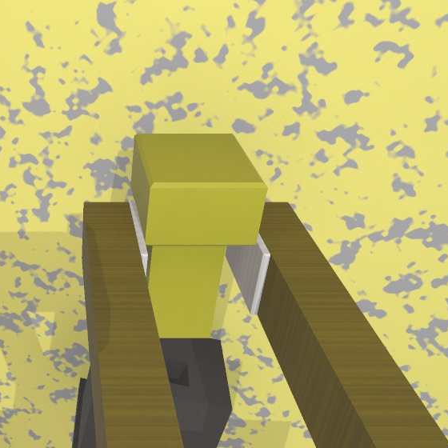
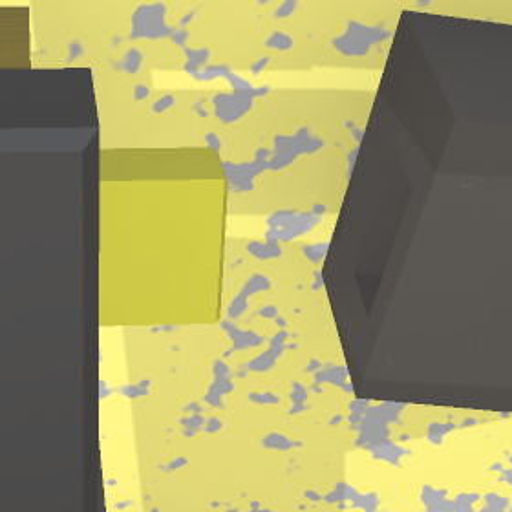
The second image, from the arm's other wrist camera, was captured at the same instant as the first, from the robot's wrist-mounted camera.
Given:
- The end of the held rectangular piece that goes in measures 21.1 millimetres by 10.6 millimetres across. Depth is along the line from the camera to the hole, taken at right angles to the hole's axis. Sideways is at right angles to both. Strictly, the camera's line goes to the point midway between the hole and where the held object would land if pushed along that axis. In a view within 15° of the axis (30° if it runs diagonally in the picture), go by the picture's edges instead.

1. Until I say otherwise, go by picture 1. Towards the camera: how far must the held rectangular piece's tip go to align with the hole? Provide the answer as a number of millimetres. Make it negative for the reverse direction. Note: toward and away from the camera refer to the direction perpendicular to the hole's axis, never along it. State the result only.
-4

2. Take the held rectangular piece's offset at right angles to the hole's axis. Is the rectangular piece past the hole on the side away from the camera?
No

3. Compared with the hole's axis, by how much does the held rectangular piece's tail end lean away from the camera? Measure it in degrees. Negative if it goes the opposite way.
-3

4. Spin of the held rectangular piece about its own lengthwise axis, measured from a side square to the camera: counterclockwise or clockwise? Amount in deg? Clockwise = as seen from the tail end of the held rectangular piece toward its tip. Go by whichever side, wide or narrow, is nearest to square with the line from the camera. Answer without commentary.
16 deg counterclockwise

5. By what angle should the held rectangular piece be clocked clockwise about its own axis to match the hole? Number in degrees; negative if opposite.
8

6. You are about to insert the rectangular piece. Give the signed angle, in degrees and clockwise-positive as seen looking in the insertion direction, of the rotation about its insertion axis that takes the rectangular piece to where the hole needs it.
+8°

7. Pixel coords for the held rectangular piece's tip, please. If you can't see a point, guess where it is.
(172, 326)

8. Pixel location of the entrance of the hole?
(157, 367)

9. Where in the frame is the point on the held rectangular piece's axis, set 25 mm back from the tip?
(181, 266)

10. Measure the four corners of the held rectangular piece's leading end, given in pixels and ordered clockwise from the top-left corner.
(140, 316), (200, 316), (207, 338), (144, 338)

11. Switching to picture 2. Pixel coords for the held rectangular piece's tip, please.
(219, 235)

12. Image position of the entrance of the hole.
(381, 233)

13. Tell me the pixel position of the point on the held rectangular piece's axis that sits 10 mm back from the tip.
(145, 237)

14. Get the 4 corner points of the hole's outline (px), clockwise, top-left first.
(395, 147), (412, 189), (368, 318), (354, 273)

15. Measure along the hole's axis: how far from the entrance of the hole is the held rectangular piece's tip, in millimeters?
23 mm

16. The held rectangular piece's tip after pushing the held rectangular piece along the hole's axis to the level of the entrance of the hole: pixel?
(386, 254)

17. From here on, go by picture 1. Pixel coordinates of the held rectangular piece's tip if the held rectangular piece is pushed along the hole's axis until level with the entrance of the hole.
(156, 377)

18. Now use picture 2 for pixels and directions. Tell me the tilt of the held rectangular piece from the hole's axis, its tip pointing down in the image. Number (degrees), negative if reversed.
-7
